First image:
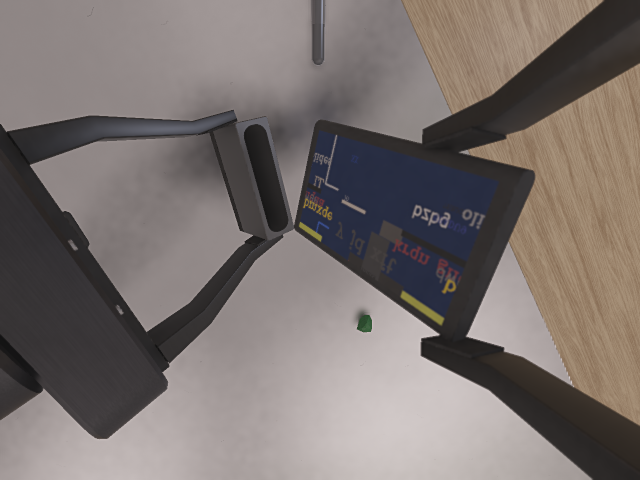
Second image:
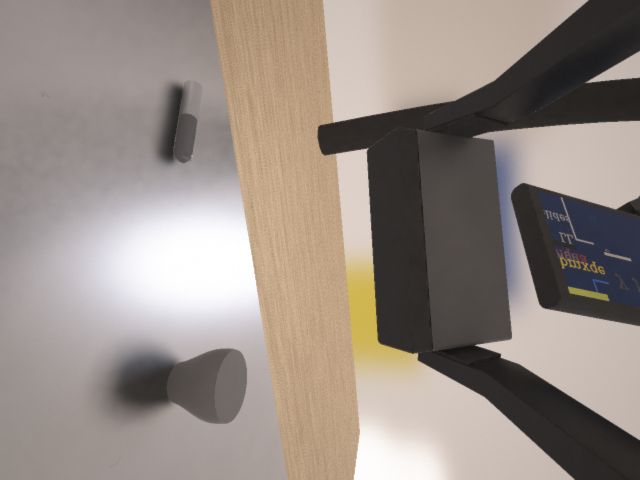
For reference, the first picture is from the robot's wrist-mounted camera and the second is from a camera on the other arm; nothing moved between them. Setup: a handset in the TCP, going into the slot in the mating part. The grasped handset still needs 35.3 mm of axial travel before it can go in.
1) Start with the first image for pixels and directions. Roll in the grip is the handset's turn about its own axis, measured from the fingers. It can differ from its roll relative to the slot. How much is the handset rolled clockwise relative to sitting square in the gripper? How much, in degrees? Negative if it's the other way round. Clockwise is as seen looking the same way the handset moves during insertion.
-2
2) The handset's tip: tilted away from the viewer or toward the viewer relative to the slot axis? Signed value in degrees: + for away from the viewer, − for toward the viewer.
1
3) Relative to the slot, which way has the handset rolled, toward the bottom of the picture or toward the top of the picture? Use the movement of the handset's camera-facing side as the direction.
up
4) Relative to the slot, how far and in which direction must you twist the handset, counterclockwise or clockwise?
Twist it 21° counterclockwise.
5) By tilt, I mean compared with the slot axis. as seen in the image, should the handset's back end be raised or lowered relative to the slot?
it should be raised.
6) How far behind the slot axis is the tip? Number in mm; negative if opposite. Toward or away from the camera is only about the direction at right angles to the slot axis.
5.6
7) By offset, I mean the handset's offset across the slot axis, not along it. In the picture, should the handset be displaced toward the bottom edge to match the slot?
Yes
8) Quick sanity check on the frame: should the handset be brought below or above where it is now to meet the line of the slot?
Below
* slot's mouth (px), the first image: x=267, y=180
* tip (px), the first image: x=311, y=178
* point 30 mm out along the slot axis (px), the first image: x=296, y=182
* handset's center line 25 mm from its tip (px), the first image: x=340, y=193
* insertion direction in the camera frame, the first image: [-0.61, -0.18, 0.77]
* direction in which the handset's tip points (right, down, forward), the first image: [-0.56, -0.40, 0.73]
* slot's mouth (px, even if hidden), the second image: x=479, y=240
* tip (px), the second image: x=532, y=240
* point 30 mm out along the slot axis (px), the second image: x=537, y=240
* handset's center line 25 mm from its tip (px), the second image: x=578, y=251
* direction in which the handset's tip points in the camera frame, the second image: [-0.95, -0.19, -0.24]
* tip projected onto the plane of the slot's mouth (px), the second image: x=467, y=241
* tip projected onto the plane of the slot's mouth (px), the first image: x=276, y=177
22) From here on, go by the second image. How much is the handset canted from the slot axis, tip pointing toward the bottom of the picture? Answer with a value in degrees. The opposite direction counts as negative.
-11
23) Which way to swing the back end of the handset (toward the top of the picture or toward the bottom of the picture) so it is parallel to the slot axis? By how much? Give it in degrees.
11° up
